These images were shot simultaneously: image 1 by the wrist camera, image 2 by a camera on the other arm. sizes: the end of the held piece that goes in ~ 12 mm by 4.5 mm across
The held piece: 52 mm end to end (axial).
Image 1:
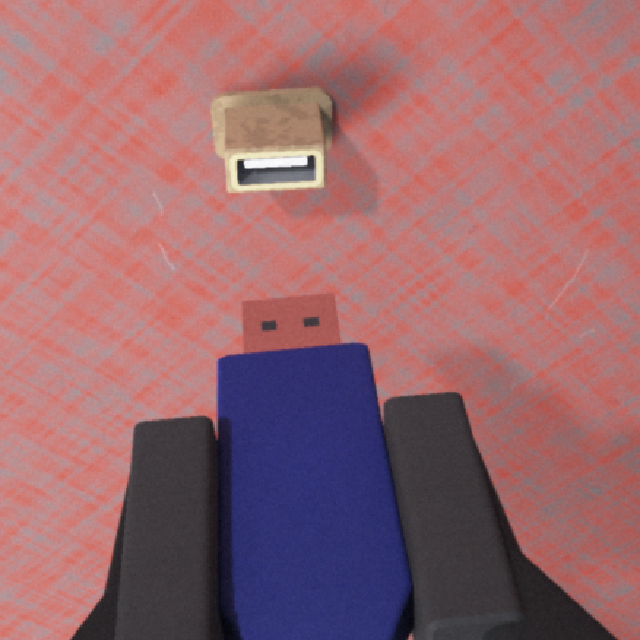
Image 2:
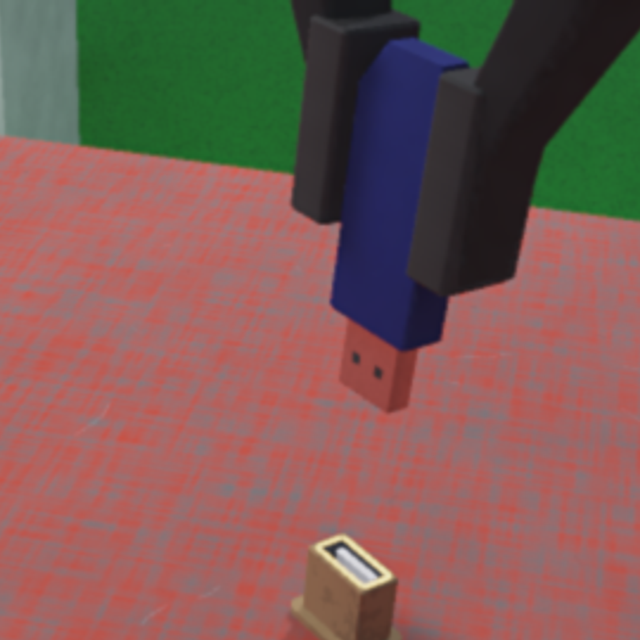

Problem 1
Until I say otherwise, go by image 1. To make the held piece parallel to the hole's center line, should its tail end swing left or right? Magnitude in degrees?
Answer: 0°
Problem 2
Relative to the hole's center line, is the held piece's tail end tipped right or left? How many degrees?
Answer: 0°
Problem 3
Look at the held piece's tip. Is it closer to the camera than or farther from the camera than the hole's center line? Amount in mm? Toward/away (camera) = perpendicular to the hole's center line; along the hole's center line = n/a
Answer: 0.0 mm
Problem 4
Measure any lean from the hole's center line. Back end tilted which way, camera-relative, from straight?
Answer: Toward the camera.
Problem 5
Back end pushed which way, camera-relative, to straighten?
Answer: Away from the camera.
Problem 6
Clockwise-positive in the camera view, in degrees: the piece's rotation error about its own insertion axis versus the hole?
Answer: -2°
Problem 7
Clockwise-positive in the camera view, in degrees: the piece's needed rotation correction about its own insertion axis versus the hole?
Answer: 2°
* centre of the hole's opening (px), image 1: (276, 170)
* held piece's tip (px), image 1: (288, 309)
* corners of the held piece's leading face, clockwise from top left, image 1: (241, 300), (333, 291), (335, 318), (244, 326)
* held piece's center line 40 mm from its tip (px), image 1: (312, 563)
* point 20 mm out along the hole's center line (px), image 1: (283, 249)
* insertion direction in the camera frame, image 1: [-0.07, -0.65, 0.76]
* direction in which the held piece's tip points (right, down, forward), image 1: [-0.08, -0.61, 0.79]
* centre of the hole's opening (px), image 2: (353, 561)
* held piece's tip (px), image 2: (372, 395)
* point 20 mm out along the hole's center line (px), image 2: (364, 462)
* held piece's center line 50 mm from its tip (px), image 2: (425, 67)
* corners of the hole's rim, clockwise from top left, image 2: (319, 547), (342, 539), (386, 576), (363, 585)
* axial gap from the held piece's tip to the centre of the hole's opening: 32.6 mm
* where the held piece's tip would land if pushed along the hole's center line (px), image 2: (352, 561)
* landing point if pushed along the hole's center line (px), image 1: (276, 170)
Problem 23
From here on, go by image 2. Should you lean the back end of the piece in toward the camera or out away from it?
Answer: toward
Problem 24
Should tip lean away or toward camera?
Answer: away
